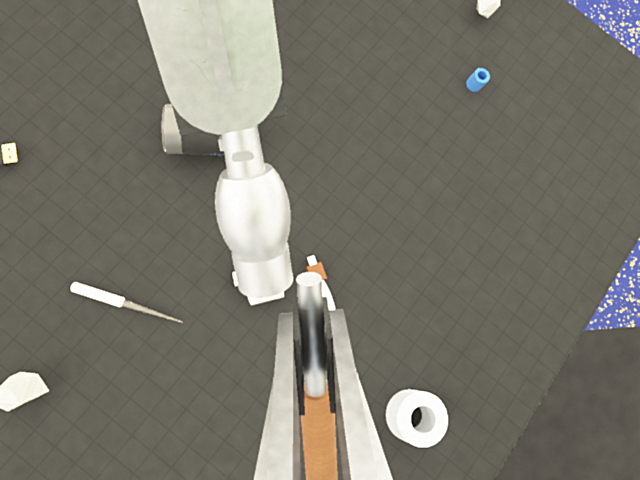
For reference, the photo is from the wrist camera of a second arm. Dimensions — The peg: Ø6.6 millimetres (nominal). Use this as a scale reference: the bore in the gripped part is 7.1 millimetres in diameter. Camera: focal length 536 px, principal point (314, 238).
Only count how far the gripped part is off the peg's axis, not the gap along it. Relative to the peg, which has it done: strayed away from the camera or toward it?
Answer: toward
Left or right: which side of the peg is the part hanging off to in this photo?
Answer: left
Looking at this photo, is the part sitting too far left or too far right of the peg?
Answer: It's sitting too far left.
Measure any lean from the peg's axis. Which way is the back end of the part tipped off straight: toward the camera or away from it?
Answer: The back end is tipped away from the camera.
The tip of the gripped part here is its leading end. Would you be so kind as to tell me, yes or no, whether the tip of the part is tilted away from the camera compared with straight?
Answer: No
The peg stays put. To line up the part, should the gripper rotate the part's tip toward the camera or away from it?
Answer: Rotate the tip 2° away from the camera.
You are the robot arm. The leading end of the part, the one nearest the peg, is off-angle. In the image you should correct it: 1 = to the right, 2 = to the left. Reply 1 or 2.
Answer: 2
